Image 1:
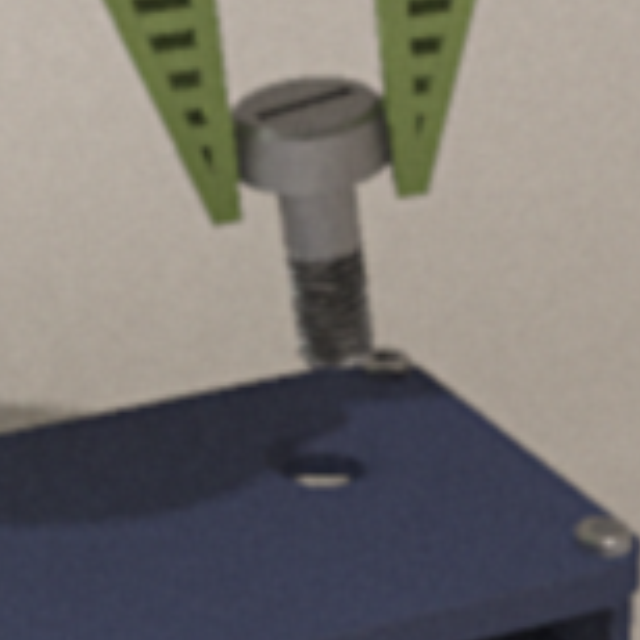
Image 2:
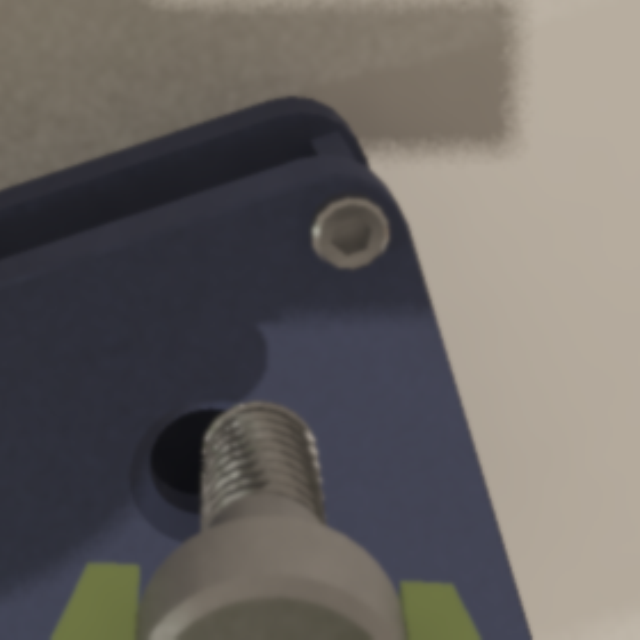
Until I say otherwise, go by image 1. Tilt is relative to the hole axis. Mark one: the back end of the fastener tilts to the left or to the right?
left
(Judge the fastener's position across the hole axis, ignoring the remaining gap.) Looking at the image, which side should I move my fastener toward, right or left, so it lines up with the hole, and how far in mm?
Left, 1.4 mm
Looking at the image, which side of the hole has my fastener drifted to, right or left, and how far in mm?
Right, 1.4 mm
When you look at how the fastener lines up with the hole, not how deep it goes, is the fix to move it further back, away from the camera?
No
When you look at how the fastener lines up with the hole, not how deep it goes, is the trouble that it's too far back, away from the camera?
Yes
